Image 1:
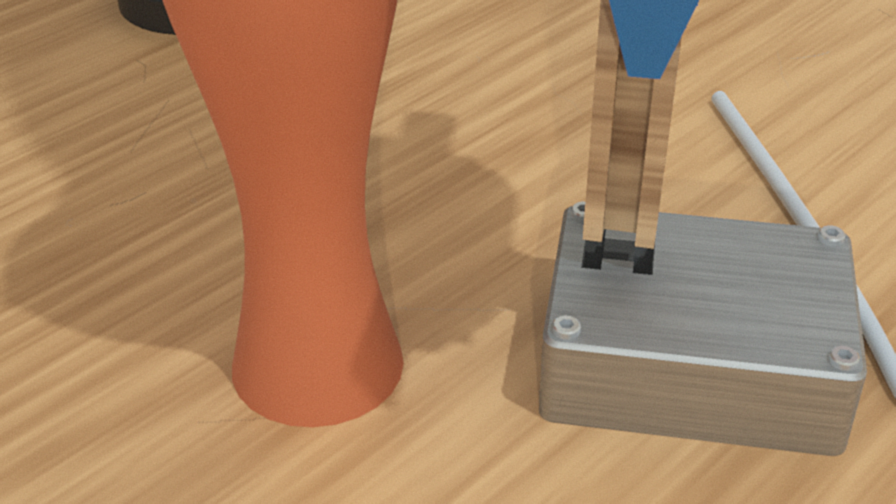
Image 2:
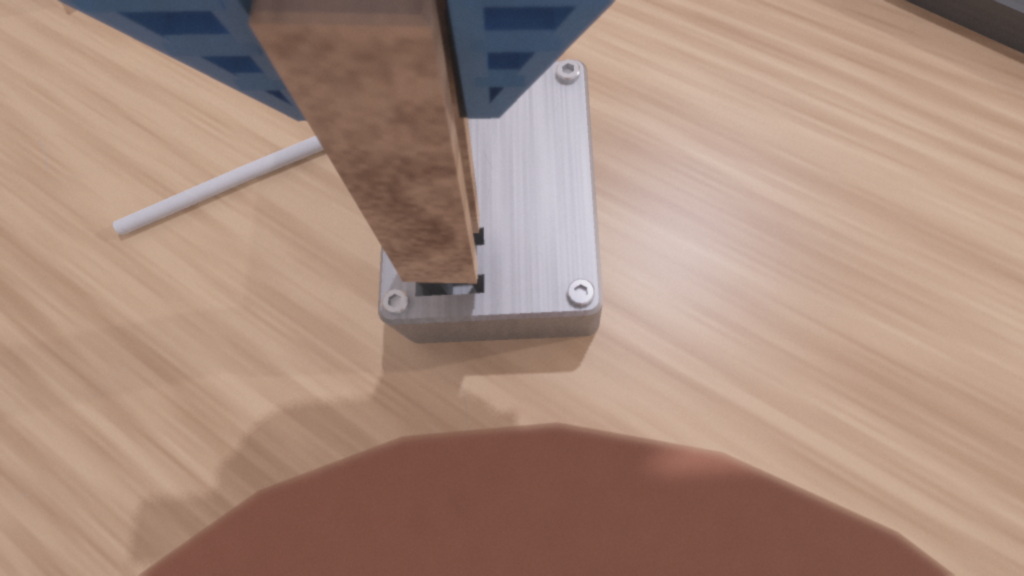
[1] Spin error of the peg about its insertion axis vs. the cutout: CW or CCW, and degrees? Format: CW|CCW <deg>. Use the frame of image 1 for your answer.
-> CW 2
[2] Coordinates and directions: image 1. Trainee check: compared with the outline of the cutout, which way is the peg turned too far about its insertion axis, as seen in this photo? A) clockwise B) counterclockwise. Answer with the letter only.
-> A
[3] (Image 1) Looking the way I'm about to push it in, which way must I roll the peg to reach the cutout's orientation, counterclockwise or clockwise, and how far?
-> Counterclockwise, 2°.
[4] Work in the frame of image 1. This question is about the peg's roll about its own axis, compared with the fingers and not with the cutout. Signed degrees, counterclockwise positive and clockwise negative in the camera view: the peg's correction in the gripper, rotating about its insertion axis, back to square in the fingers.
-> 2°
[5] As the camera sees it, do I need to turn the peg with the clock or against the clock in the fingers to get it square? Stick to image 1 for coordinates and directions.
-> against
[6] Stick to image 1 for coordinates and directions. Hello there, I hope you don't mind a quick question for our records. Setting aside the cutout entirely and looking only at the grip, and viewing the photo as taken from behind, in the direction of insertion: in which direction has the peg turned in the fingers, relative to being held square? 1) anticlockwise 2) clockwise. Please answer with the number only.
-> 2
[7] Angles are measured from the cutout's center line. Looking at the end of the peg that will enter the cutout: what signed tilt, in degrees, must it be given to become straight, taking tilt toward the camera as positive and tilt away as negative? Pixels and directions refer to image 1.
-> 7°
